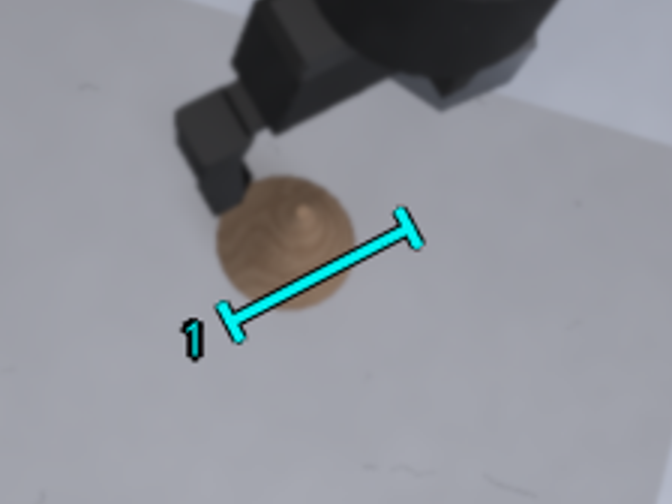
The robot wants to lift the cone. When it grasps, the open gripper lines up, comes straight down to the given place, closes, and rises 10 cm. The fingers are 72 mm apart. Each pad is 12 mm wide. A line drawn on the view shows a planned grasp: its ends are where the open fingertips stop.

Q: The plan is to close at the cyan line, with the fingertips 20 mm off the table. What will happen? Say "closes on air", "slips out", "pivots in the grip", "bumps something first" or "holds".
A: slips out
